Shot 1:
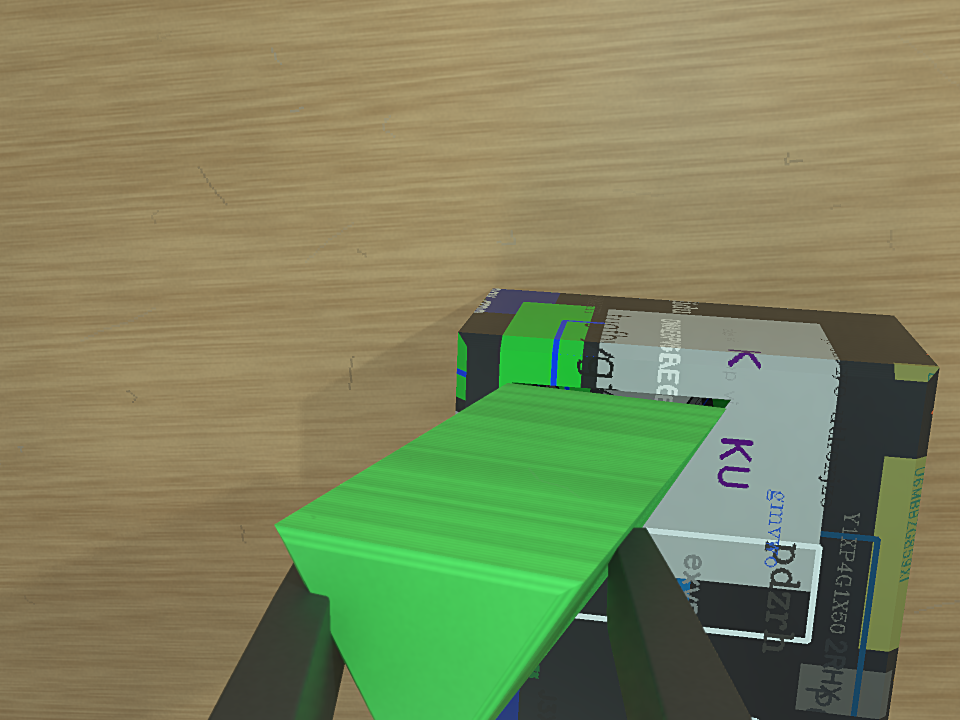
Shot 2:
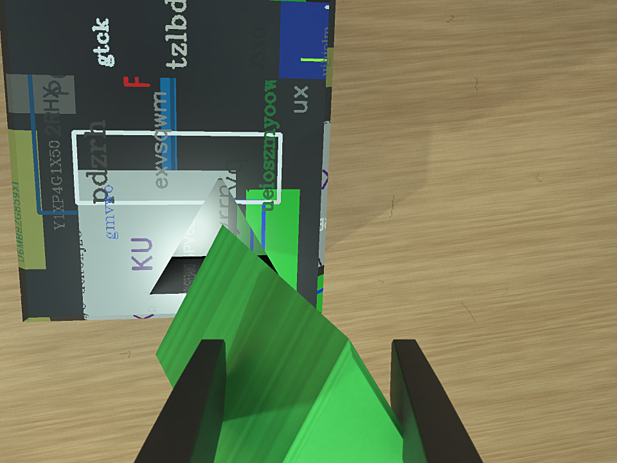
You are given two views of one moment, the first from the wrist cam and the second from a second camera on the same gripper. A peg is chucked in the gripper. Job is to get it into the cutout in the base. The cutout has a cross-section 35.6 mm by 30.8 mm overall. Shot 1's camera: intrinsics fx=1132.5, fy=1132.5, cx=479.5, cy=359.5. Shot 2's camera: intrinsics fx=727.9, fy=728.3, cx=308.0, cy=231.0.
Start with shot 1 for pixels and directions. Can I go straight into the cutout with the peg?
No. Tilt the peg's rear end 14° right, pivoting on its leading end. Twist it 2° clockwise, as seen from its rear end. Move the peg 5.6 mm away from the camera. Then slide it straight in.
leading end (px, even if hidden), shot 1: (613, 455)
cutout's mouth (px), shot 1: (615, 450)
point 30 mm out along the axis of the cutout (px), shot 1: (605, 520)
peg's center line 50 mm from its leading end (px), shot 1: (478, 586)
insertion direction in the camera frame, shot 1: [0.16, -0.25, 0.95]
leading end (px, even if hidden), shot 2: (223, 301)
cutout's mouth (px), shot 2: (220, 254)
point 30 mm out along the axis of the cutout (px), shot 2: (226, 297)
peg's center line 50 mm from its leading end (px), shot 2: (309, 406)
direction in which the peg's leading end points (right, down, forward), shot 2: [-0.40, -0.28, 0.87]
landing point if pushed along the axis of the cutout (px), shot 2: (219, 275)
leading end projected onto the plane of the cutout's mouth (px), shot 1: (618, 418)
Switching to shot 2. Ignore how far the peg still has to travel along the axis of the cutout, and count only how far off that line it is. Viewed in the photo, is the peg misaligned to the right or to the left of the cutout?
Left
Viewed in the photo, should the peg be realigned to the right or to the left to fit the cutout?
Right
